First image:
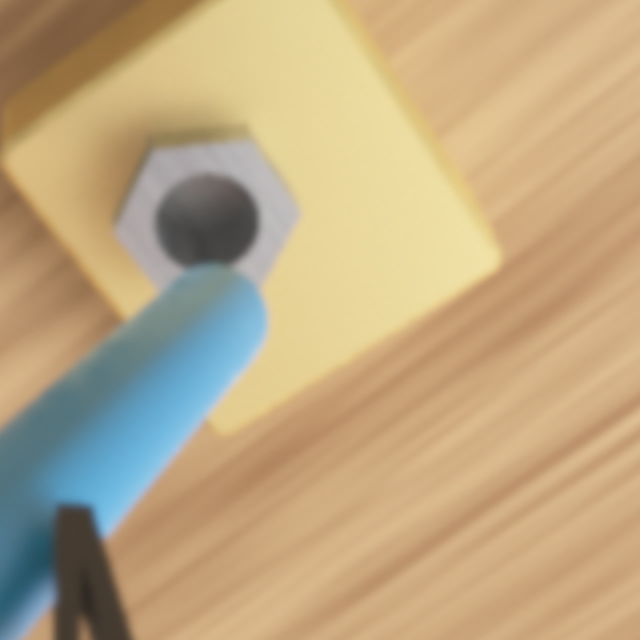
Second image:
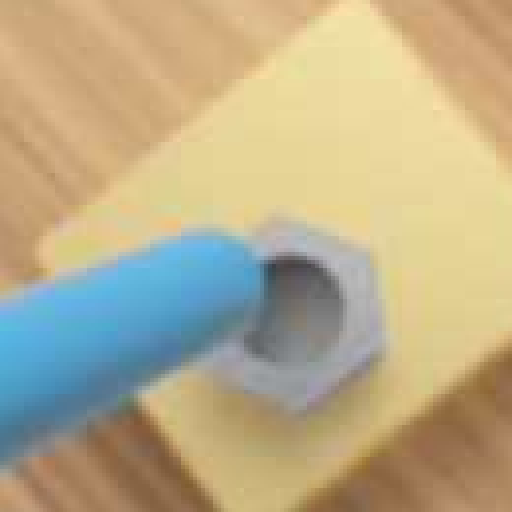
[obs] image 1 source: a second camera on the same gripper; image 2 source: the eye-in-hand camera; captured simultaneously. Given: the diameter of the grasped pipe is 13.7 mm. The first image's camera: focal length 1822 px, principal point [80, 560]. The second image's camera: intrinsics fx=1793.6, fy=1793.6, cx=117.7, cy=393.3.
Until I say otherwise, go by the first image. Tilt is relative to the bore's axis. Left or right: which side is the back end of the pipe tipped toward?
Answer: Left
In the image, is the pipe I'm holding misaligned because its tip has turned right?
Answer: Yes
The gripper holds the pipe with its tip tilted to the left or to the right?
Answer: The tip is tilted to the right.
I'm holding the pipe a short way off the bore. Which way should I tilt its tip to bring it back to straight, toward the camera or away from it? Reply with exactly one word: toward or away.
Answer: toward
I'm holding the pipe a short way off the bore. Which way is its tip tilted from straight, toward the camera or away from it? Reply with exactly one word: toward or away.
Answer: away
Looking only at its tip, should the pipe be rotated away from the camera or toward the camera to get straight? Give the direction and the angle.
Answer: Toward the camera, 15.4°
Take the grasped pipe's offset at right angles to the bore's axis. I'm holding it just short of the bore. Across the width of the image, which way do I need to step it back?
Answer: To the right.
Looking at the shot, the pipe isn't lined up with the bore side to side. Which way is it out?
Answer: Left
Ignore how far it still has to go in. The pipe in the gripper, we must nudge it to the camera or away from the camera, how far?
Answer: Away from the camera, 4.0 mm.
